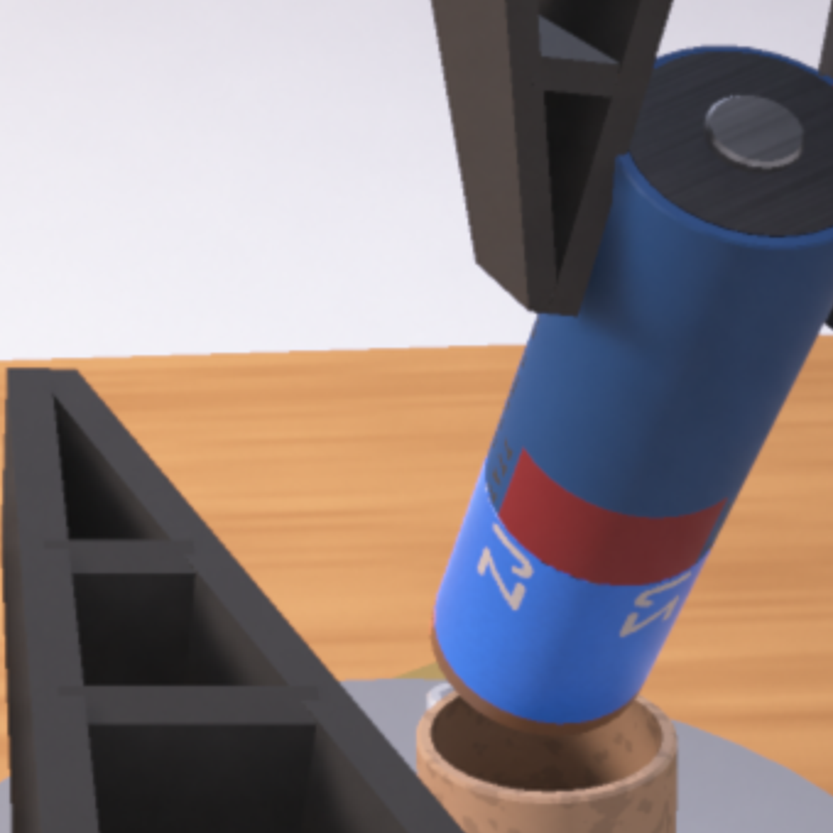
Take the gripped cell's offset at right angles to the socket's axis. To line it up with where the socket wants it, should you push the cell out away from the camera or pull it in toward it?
Pull in

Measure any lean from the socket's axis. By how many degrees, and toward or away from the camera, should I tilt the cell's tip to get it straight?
28 degrees, toward the camera.

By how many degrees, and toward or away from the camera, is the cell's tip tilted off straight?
28 degrees, away from the camera.

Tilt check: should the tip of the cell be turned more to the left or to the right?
right

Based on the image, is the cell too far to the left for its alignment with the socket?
Yes

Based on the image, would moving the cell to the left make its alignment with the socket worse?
Yes
